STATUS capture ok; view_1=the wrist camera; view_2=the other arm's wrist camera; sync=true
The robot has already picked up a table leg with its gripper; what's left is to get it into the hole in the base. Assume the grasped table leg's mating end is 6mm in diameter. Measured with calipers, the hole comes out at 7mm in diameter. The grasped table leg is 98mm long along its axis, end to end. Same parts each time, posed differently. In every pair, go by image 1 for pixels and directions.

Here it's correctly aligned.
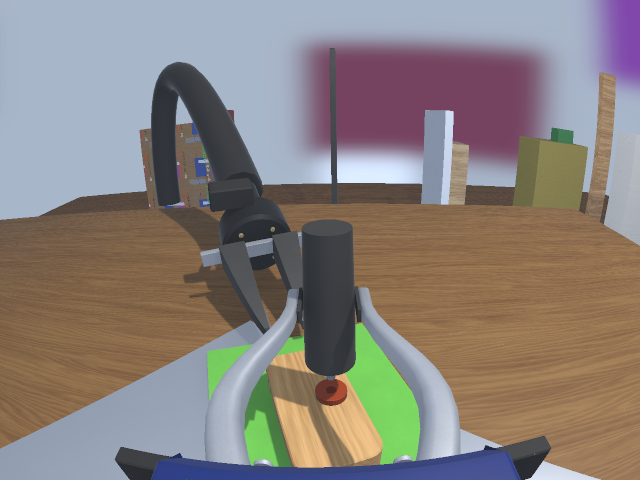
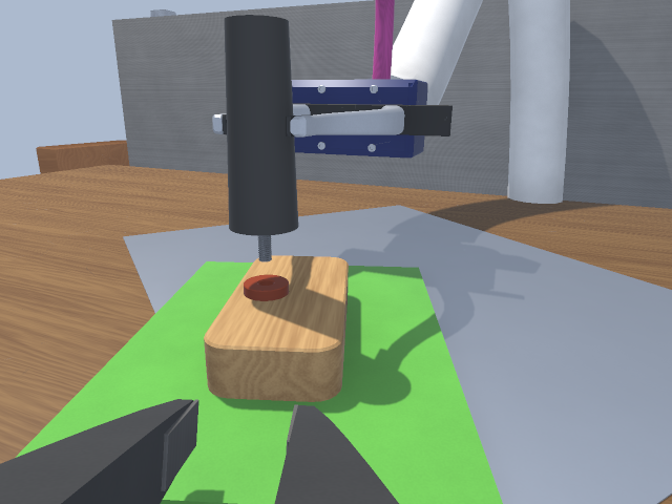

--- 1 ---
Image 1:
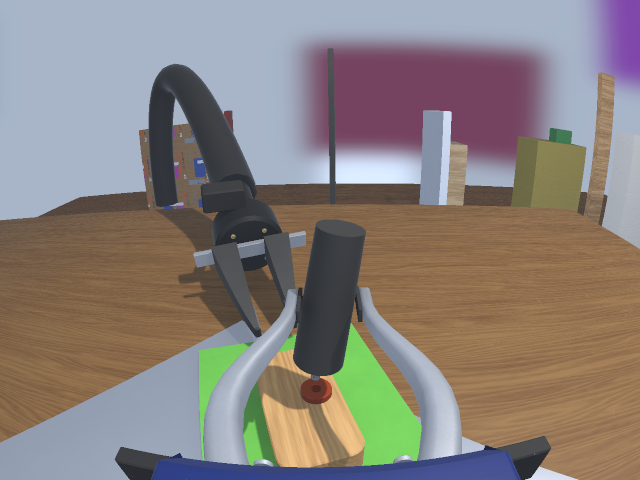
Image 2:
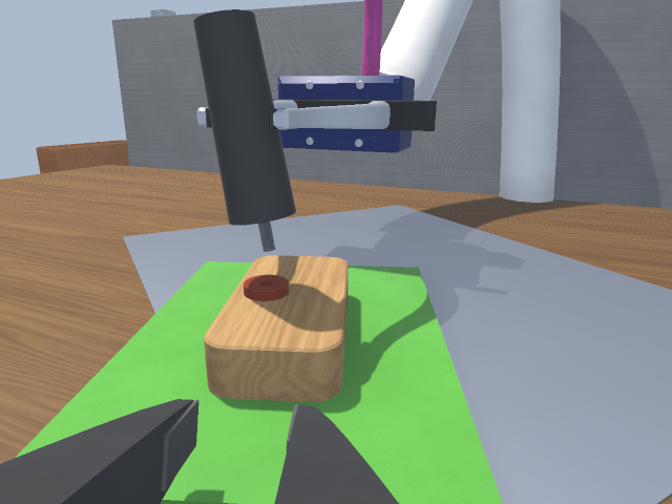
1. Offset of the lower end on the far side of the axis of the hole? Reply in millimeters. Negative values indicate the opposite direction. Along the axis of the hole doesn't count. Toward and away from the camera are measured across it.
-4.4

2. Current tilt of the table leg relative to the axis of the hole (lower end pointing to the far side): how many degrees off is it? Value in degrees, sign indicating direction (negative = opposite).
0

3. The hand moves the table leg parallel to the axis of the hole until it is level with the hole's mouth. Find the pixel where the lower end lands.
[316, 392]

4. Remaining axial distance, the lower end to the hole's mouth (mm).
14.1 mm

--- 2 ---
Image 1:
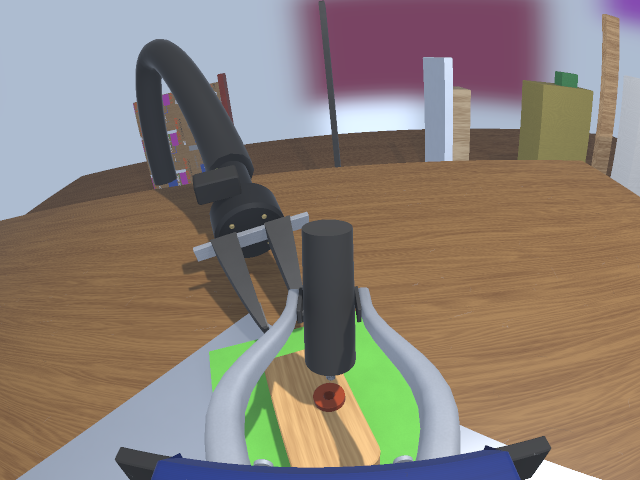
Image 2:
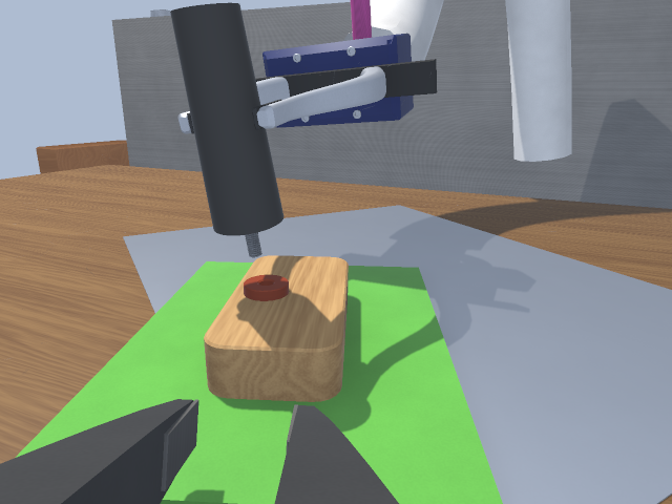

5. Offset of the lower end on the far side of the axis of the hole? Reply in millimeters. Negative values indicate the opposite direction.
3.4

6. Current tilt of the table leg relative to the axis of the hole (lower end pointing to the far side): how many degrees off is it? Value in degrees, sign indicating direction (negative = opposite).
-8

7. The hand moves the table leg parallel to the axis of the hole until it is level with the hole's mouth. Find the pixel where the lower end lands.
[332, 390]

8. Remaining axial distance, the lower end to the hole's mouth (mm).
14.0 mm

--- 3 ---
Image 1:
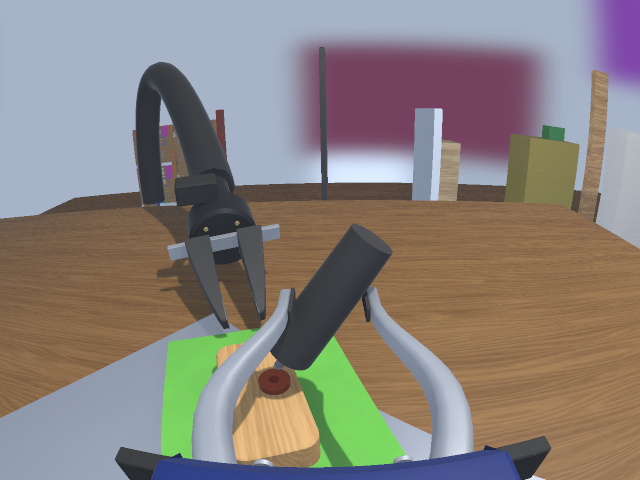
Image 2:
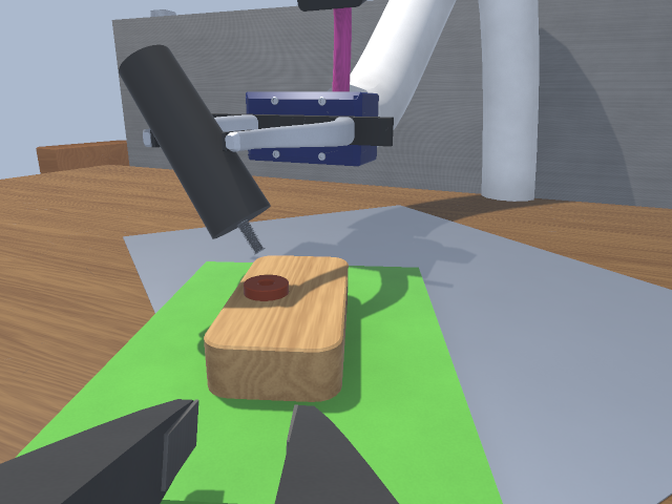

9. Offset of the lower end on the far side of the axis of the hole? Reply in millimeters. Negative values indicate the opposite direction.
-3.8

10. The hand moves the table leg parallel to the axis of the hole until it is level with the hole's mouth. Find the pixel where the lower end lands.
[280, 381]

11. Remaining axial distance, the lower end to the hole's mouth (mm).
13.3 mm

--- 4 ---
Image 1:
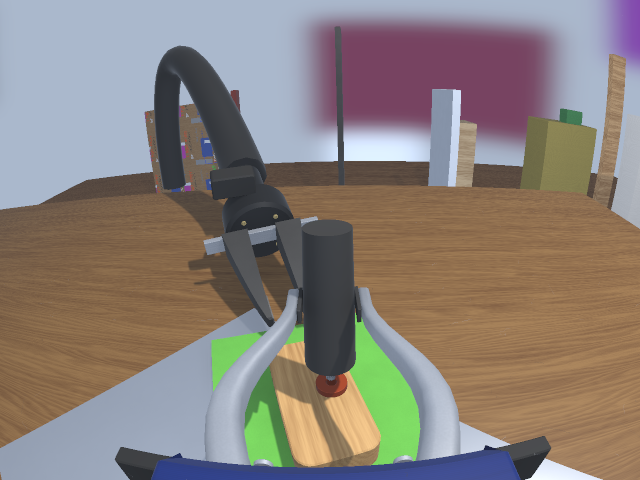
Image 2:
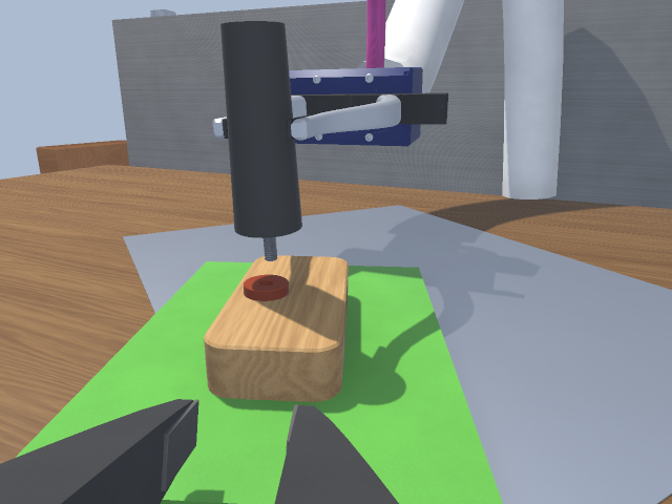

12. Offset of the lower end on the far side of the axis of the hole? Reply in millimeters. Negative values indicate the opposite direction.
-5.3

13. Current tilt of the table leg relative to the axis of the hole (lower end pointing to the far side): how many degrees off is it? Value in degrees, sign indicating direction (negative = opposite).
-4

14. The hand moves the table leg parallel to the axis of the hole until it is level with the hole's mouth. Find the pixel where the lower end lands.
[331, 387]

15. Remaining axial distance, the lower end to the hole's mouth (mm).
9.5 mm
